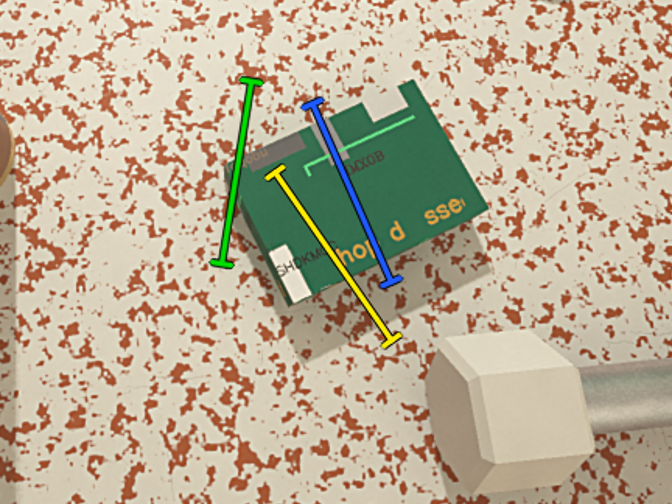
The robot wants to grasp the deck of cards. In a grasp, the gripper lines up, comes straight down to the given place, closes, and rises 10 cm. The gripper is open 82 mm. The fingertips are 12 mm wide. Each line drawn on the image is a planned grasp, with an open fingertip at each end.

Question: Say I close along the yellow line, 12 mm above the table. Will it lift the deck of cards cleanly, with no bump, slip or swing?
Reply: No
